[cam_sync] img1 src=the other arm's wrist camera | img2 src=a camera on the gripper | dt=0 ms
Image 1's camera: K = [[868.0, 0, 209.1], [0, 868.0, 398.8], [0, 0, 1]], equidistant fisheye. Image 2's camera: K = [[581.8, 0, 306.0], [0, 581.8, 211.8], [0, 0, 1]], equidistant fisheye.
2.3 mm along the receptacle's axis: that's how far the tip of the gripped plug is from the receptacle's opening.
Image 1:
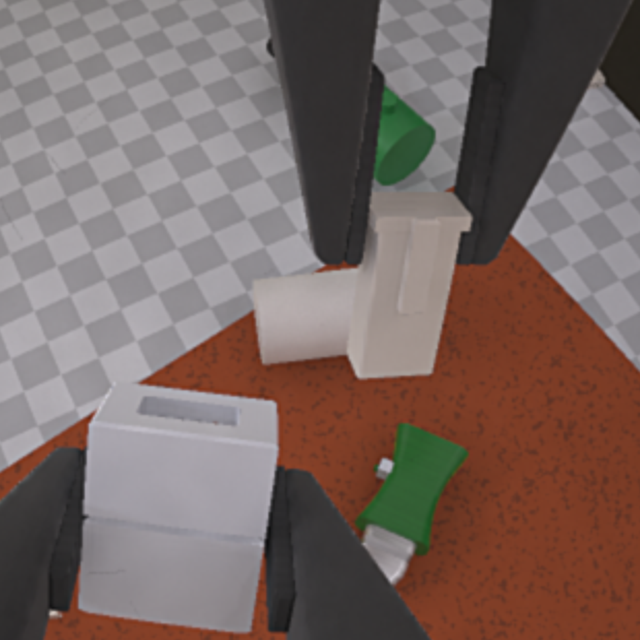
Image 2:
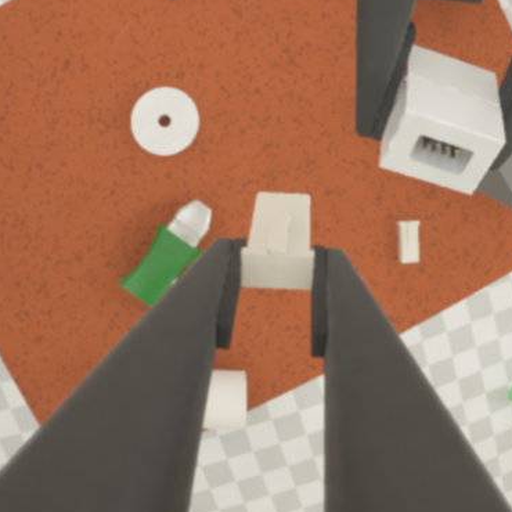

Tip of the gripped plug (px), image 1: (389,363)
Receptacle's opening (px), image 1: (189,410)
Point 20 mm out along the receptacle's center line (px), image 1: (209,233)
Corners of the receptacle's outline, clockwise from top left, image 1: (144,395), (240,407), (238,426), (135,413)
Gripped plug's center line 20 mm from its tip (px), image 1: (410,237)
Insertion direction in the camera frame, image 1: [-0.11, 0.95, 0.31]
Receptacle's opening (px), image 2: (441,155)
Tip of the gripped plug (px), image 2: (283,206)
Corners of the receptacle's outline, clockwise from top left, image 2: (419,134), (475,152), (460,175), (407,159)
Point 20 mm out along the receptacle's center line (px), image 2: (440,235)
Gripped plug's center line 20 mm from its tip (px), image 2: (278,257)
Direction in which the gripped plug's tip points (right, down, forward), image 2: [0.01, -0.47, 0.88]
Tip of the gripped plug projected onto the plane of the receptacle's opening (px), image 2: (285,198)
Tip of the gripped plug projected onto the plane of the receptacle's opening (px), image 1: (386,379)
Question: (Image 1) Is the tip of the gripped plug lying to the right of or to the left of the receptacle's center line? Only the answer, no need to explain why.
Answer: Right
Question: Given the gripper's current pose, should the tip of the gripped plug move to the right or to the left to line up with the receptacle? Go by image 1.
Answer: Left
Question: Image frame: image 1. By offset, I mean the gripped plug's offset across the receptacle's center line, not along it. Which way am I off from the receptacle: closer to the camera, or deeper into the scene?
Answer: Deeper into the scene.
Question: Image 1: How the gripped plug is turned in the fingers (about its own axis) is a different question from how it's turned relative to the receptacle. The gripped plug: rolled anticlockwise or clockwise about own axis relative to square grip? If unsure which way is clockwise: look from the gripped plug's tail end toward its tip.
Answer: Anticlockwise
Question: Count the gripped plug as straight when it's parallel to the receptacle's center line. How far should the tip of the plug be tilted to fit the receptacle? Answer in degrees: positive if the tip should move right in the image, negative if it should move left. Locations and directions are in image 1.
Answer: -2°
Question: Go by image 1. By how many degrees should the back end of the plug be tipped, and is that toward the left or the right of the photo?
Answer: 2°, toward the right.
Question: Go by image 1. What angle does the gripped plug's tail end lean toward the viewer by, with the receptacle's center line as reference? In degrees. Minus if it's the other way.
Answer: 22
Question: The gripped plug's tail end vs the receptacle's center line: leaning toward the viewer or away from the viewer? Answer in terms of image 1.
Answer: Toward
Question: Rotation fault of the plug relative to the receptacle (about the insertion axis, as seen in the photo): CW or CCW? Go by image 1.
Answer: CCW
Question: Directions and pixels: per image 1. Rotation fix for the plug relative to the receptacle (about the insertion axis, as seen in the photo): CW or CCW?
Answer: CW
